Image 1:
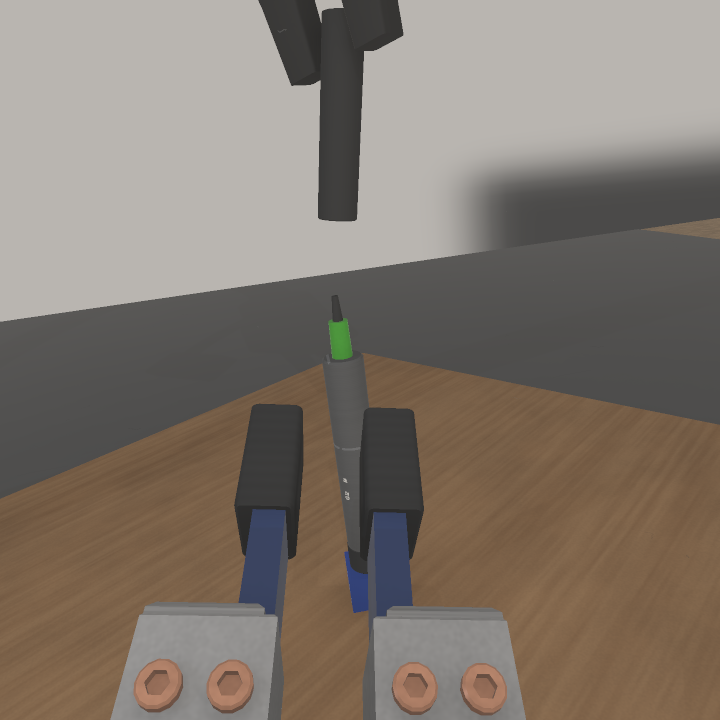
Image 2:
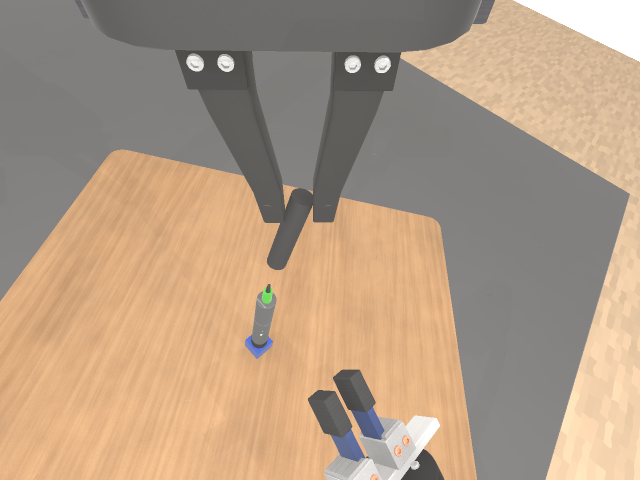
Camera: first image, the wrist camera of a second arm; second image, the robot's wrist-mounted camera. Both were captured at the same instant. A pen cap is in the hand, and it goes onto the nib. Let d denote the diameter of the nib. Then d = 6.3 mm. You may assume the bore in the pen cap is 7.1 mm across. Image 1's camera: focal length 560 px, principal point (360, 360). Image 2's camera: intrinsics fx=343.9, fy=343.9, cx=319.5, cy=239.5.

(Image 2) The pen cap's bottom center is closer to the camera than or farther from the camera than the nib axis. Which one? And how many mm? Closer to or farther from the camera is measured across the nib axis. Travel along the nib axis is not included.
3 mm farther
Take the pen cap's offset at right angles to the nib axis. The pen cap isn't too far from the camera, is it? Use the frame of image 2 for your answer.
Yes, it is.
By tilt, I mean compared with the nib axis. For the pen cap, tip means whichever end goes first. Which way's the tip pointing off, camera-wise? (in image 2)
Toward the camera.
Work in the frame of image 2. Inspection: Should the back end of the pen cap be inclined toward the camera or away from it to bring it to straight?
The back end should be inclined 6° toward the camera.
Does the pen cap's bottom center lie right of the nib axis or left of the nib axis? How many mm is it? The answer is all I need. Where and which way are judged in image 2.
2 mm right
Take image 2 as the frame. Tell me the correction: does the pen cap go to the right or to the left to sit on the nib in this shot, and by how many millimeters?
To the left, 2 millimeters
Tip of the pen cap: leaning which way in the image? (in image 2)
Left
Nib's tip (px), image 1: (334, 295)
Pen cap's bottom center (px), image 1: (337, 219)
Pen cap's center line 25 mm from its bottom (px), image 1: (340, 123)
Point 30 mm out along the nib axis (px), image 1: (321, 189)
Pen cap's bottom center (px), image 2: (276, 262)
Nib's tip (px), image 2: (269, 285)
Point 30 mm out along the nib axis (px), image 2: (273, 258)
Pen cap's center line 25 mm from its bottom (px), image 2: (288, 233)
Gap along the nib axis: 21 mm
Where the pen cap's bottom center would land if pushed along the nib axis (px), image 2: (272, 281)
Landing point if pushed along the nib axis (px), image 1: (346, 293)
